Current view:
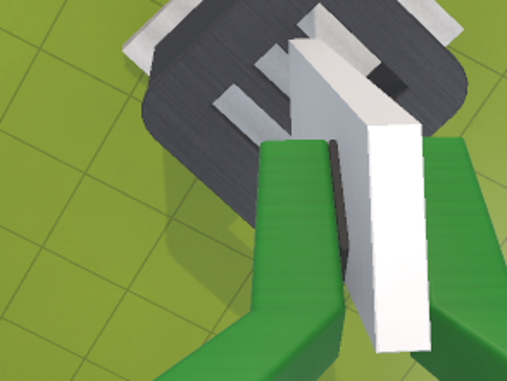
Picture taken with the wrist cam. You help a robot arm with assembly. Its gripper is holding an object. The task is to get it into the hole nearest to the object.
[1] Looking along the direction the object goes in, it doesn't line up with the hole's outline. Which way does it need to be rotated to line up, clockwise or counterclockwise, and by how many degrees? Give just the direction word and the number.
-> counterclockwise 44
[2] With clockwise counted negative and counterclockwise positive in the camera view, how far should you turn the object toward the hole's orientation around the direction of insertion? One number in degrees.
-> +44°
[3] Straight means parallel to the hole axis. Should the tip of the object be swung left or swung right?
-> It should be swung right.
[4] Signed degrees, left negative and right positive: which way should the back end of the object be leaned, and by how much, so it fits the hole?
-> -5°
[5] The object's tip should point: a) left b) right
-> b
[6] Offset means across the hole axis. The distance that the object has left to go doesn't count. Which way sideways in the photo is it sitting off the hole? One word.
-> left
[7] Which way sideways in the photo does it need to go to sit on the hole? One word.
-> right
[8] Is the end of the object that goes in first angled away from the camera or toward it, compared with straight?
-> away
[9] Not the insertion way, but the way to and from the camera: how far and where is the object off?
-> 1.1 mm too close to the camera
